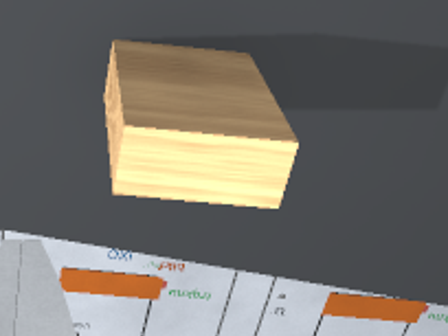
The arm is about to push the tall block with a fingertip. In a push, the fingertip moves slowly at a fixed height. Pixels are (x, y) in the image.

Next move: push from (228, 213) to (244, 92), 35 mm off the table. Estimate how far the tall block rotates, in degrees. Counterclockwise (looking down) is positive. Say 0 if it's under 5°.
43
